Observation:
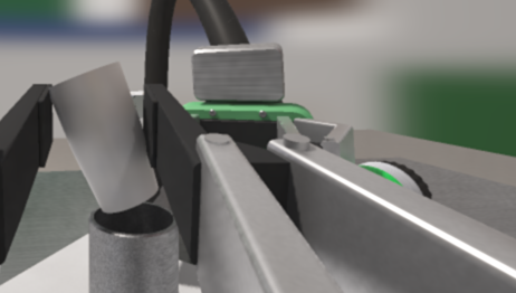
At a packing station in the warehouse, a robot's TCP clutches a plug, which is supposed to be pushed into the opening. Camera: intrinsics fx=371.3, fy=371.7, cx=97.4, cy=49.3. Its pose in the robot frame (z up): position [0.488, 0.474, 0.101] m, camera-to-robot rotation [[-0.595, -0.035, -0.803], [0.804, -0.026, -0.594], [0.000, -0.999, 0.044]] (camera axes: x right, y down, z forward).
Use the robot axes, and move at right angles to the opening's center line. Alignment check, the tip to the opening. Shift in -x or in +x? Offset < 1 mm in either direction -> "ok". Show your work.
Move right ≈ 1.1 mm, along [-0.52, 0.85, 0.00]
Move away from the camera ≈ -0.8 mm, along [-0.85, -0.52, 0.00]
x: 1.1 × -0.52 + -0.8 × -0.85 = 0.1 mm
Answer: ok

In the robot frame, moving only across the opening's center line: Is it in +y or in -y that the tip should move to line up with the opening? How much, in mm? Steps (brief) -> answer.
Move right ≈ 1.1 mm, along [-0.52, 0.85, 0.00]
Move away from the camera ≈ -0.8 mm, along [-0.85, -0.52, 0.00]
y: 1.1 × 0.85 + -0.8 × -0.52 = 1.4 mm
Answer: +y, 1.4 mm

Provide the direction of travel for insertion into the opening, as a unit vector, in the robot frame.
[0.00, 0.00, -1.00]

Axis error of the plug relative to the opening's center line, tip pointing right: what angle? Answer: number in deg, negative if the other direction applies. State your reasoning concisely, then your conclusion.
Tip at (129, 197)
30 mm back along its center line: (97, 112)
If it were straight, that would be at (129, 106)
The difference has a component of 32.3 px left
At about 2.96 px/mm, that's 32.3 / 2.96 = 10.9 mm
Its top leans asin(10.9 / 30) = 21° that way, so its tip points right
Answer: 21

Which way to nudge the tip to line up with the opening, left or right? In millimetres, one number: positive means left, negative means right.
-1.1

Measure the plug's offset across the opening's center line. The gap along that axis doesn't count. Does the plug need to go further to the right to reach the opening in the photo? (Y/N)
Y

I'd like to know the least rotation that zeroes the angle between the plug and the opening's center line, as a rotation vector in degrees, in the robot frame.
[-19, -10, 0]
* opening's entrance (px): (133, 216)
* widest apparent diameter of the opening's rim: 80 px
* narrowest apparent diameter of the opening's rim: 32 px
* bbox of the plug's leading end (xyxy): [101, 184, 158, 212]
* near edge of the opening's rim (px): (133, 234)
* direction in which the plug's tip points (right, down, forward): [0.36, 0.93, -0.10]
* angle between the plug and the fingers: 103 degrees
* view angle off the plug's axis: 74 degrees
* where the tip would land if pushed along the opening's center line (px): (129, 215)
